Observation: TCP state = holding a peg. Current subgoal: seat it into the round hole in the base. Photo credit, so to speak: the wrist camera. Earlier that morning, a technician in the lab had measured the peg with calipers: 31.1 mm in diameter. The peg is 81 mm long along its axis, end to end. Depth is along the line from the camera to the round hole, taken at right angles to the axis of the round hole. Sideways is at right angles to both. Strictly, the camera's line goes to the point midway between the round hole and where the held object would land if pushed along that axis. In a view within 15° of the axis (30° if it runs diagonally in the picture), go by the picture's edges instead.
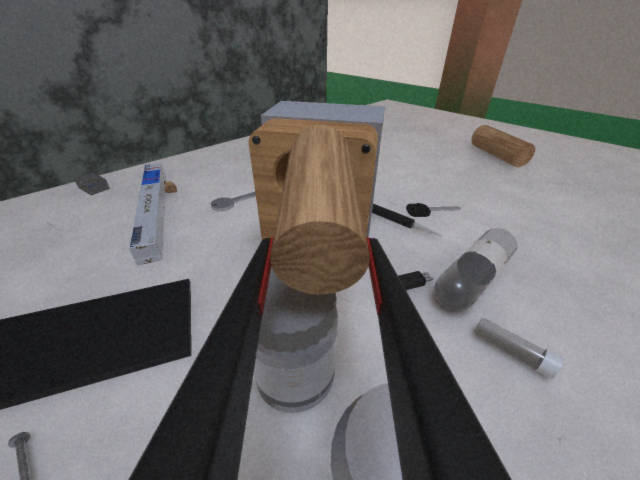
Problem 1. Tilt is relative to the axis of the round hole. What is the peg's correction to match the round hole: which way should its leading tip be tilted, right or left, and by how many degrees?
Right, 12 degrees
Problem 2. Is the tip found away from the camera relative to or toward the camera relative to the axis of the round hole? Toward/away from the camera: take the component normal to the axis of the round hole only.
Toward
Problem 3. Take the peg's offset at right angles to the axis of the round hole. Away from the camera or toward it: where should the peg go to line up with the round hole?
Away from it
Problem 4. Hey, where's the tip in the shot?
x=320, y=155
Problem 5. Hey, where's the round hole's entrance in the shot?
x=301, y=178
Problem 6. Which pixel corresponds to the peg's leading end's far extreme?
x=306, y=178
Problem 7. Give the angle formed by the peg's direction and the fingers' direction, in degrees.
0
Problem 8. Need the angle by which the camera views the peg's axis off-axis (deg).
23
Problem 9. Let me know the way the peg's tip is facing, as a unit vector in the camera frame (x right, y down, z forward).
[0.00, -0.63, 0.78]
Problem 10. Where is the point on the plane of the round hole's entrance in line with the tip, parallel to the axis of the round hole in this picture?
x=325, y=145
